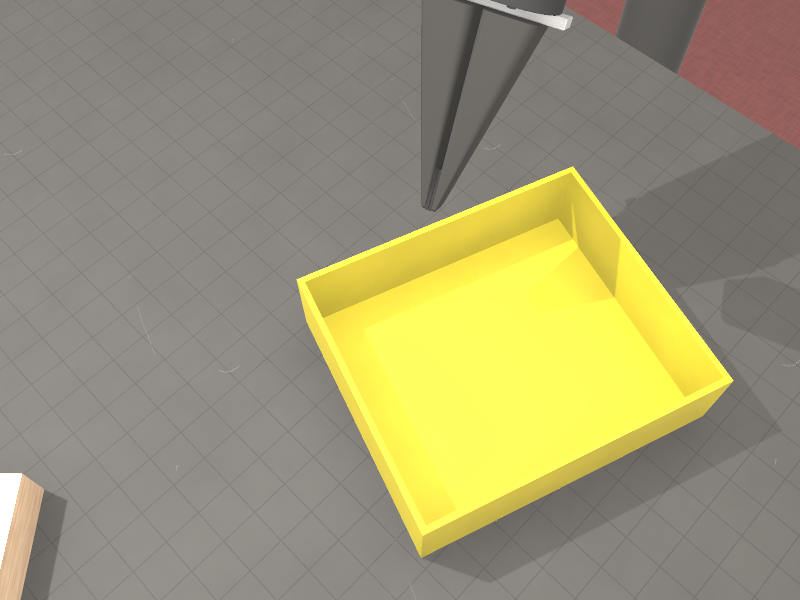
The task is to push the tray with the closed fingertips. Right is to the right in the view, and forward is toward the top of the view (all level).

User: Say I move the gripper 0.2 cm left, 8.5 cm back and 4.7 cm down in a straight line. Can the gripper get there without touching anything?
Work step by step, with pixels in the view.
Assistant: Path of the gripper's tip: (431, 206) to (429, 366)
Height above the table: 10.6 cm to 5.9 cm
Nothing is in the way.
Answer: Yes
